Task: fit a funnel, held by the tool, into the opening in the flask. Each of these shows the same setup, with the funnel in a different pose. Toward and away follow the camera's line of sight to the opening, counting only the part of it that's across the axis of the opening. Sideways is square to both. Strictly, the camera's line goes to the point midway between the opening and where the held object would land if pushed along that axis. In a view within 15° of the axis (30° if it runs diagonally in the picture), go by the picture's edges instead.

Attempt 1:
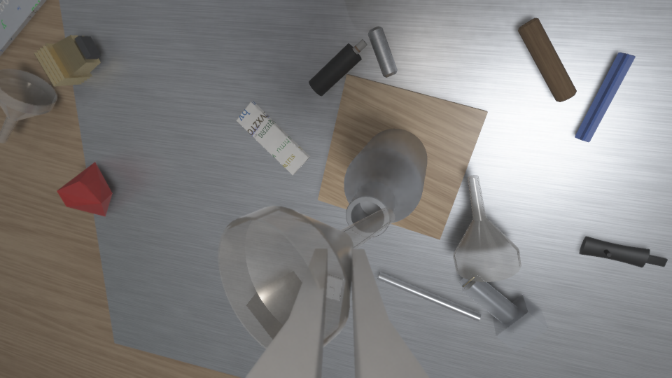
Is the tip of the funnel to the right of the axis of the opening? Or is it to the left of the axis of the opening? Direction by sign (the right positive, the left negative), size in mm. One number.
8
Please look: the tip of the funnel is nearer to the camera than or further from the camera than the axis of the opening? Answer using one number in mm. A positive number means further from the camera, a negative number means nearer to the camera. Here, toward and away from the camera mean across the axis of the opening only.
-14

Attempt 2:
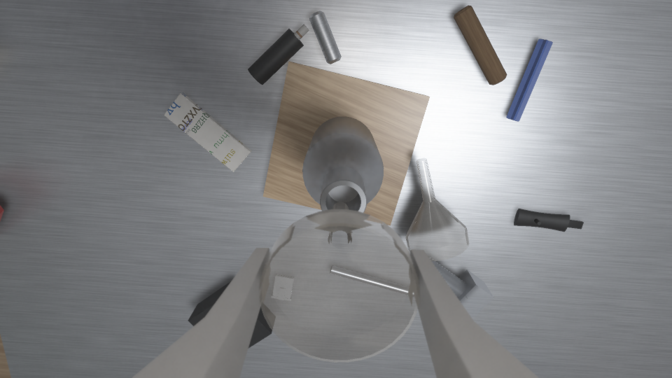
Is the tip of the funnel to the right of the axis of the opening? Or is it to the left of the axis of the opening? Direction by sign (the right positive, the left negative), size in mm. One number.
-1
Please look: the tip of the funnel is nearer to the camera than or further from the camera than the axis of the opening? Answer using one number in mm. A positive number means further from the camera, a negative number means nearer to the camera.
1

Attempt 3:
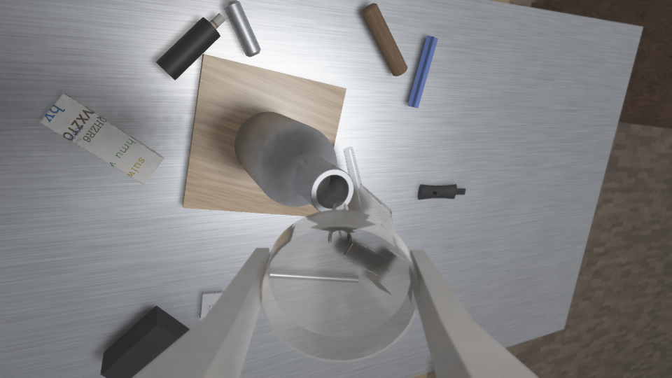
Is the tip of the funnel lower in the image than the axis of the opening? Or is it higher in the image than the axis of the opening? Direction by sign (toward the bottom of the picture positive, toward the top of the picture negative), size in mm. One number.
4
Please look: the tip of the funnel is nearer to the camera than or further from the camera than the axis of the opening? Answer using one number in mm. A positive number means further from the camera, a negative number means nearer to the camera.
3

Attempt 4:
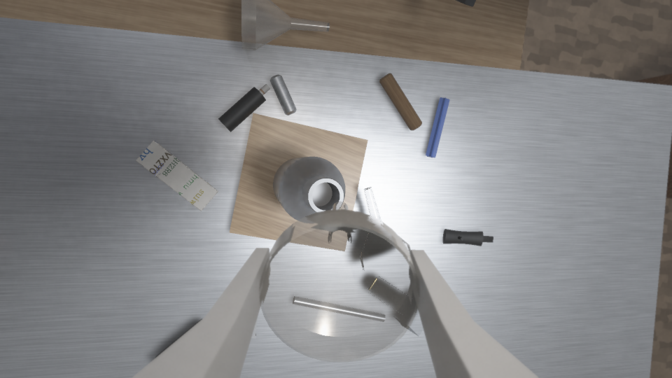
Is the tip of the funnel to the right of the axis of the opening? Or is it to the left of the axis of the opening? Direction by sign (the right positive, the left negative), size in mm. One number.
-4
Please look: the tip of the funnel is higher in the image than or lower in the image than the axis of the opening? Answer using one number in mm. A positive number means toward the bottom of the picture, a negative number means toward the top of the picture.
1

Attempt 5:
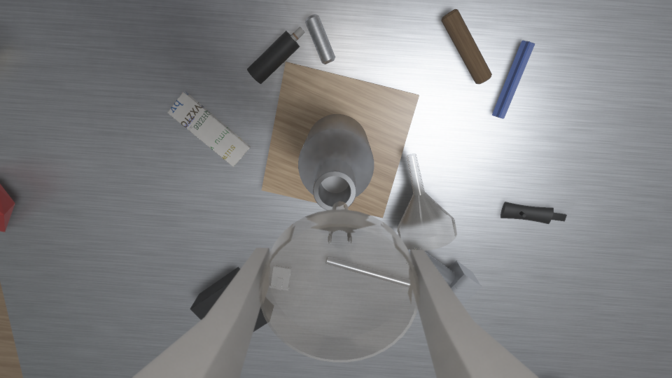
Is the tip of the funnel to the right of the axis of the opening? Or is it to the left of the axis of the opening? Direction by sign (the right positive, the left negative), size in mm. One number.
3
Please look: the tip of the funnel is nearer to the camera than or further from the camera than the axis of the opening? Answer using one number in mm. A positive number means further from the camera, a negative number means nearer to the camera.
0

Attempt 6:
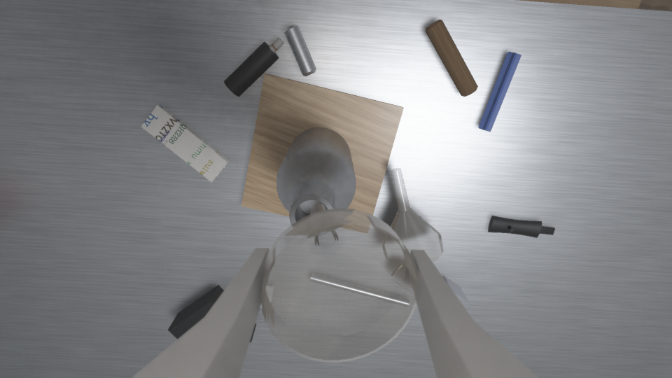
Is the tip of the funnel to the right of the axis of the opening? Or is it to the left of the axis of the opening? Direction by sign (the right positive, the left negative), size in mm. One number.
2
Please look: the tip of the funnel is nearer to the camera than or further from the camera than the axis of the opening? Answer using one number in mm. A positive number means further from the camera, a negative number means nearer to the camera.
-7

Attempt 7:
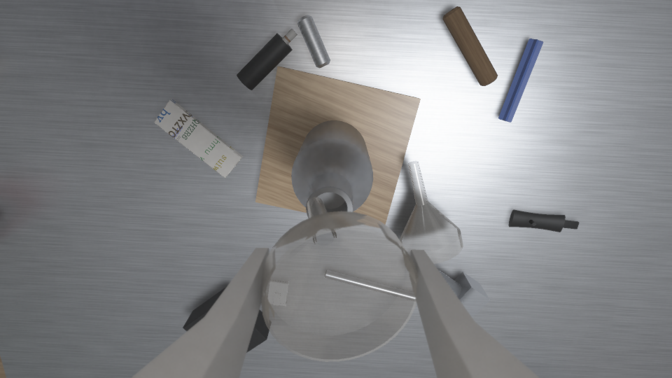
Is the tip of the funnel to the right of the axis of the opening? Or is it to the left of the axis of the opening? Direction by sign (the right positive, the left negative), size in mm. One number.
-7
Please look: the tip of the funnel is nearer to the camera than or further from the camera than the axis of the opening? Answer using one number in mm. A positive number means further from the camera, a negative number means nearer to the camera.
-3

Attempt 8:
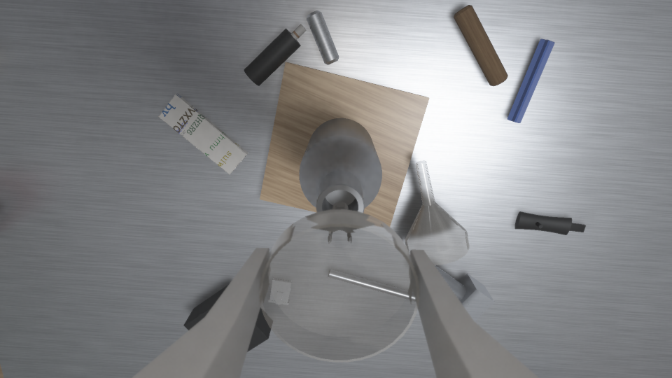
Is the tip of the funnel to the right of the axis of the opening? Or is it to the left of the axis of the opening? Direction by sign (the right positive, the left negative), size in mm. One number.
0
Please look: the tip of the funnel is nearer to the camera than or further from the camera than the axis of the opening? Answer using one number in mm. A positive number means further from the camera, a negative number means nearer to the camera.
0
